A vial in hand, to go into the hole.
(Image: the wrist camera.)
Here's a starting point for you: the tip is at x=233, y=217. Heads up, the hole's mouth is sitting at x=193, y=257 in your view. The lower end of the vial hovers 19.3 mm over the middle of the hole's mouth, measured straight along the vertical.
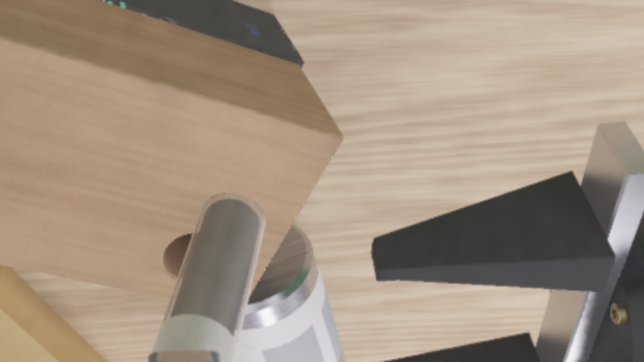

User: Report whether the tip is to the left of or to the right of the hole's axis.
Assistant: right
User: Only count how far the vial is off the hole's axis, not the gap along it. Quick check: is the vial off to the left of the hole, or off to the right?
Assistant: It's off to the right.
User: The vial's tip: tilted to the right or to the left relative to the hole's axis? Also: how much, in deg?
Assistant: right, 21 degrees
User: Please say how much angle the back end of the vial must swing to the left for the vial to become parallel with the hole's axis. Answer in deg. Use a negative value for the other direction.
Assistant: -21
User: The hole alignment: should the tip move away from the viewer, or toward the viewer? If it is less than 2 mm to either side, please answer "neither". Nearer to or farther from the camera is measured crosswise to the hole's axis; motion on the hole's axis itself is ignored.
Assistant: away
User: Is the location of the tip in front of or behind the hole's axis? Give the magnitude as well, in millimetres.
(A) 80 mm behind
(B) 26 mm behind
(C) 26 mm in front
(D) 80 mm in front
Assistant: C
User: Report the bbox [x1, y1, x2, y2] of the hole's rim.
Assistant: [163, 234, 223, 280]
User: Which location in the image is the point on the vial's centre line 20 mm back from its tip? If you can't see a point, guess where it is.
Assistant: x=215, y=277
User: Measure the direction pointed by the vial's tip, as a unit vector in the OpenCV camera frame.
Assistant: [0.25, -0.58, 0.78]
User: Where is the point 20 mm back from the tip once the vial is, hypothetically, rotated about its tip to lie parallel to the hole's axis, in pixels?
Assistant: x=254, y=279
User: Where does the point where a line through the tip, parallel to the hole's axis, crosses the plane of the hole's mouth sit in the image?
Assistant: x=216, y=167
